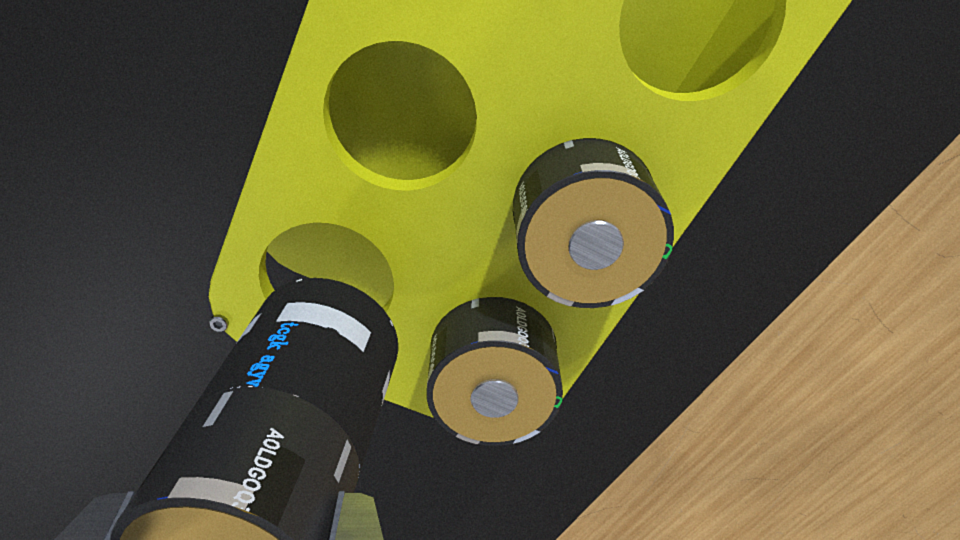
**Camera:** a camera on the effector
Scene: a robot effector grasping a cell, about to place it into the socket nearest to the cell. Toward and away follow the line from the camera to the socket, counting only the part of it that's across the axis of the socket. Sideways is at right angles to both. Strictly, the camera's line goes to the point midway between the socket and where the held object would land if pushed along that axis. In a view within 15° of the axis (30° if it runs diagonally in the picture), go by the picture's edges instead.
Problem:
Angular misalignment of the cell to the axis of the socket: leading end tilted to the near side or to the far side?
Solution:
Near side

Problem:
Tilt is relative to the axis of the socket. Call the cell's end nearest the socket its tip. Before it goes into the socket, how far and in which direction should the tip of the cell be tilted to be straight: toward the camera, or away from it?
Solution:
2° away from the camera

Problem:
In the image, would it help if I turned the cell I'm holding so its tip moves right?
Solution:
No

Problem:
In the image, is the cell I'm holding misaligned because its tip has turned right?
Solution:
Yes

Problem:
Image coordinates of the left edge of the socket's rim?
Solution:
(260, 260)

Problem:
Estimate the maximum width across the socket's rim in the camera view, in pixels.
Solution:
137 px

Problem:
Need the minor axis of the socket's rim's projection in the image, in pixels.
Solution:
112 px

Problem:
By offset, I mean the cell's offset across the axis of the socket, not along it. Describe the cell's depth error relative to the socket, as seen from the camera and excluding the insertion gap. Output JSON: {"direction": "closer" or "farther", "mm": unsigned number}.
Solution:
{"direction": "farther", "mm": 2.8}

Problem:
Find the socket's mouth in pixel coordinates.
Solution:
(326, 282)

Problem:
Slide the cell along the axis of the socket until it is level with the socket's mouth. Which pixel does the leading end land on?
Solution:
(341, 297)

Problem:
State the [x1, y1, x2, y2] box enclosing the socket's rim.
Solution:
[259, 222, 393, 337]

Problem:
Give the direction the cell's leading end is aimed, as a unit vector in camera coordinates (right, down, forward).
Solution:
[0.09, -0.50, 0.86]

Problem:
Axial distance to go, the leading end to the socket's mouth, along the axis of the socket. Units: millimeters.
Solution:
17.2 mm

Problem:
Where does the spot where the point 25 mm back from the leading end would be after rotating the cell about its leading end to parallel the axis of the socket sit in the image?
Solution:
(303, 412)

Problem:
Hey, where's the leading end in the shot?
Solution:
(328, 338)
